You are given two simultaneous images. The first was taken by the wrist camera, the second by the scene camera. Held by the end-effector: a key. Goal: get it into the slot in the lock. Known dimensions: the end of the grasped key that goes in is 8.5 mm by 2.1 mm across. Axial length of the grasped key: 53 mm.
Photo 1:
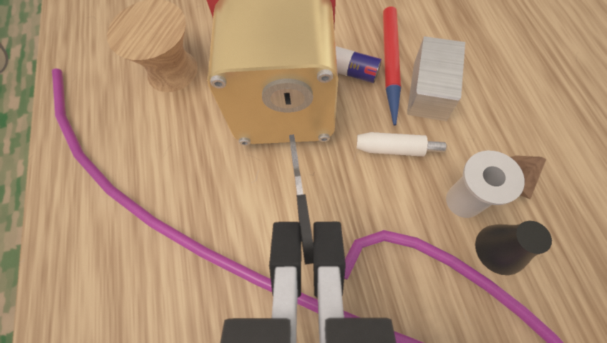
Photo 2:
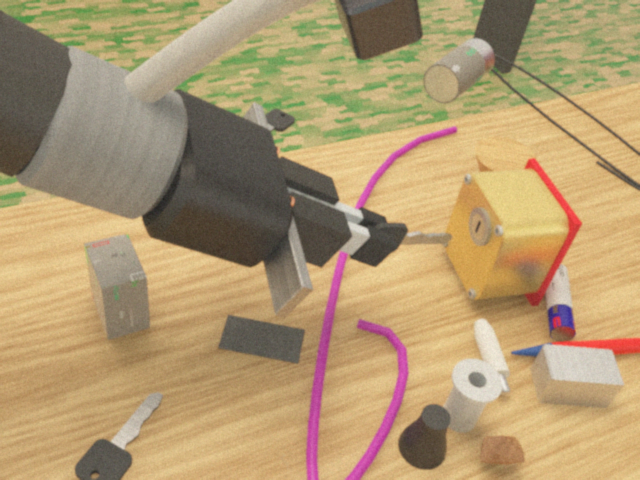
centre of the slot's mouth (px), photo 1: (287, 98)
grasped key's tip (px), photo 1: (291, 136)
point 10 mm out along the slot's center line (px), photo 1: (287, 119)
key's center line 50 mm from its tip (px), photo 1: (307, 248)
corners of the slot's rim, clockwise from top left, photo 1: (283, 92), (289, 92), (291, 104), (285, 104)
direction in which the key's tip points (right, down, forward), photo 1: [-0.13, -0.81, 0.57]
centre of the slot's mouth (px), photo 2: (478, 226)
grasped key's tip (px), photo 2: (450, 237)
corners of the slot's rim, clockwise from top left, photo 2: (479, 219), (481, 222), (476, 234), (474, 231)
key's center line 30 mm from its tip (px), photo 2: (406, 238)
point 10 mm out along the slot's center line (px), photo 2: (461, 228)
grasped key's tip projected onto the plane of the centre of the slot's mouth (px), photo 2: (476, 234)
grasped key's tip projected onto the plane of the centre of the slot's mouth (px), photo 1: (291, 105)
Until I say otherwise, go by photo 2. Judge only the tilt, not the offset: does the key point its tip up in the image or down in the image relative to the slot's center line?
down
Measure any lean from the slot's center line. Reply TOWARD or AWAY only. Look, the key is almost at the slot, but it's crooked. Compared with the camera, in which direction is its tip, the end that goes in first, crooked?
AWAY
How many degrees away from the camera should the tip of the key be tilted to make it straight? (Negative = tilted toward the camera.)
-13°
